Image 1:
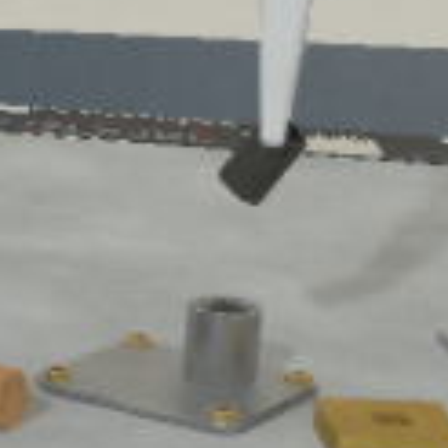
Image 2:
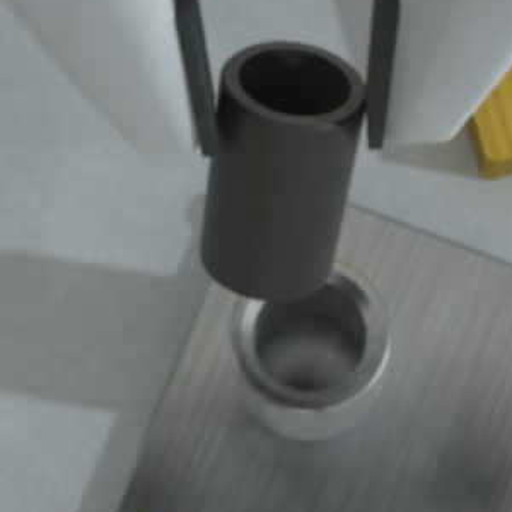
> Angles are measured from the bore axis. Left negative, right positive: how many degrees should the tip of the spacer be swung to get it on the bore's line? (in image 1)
31°
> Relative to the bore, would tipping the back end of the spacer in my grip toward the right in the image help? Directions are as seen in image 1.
No
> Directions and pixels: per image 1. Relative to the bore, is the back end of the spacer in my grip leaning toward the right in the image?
Yes
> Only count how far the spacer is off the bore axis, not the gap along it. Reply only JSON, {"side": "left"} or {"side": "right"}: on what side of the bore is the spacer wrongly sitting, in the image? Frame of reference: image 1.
{"side": "right"}
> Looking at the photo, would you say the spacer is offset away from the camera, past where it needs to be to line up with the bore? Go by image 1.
Yes
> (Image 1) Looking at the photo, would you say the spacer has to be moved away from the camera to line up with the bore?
No
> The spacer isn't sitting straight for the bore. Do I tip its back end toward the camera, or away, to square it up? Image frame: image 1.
Away
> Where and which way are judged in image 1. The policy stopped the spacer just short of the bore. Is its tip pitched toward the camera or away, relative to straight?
Its tip is pitched away from the camera.
